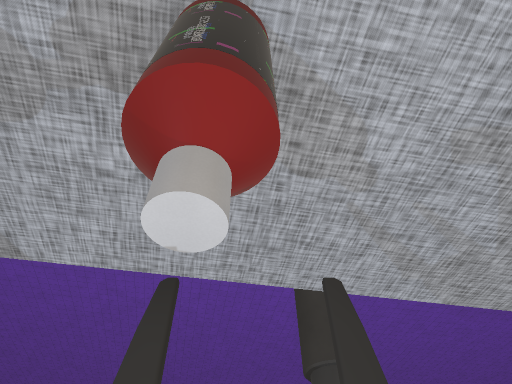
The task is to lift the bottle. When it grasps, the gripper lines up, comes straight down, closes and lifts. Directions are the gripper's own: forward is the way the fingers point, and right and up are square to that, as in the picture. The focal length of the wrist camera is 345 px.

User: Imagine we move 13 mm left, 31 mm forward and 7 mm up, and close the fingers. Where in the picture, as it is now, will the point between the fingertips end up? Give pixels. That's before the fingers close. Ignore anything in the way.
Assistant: [219, 206]

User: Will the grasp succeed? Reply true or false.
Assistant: false
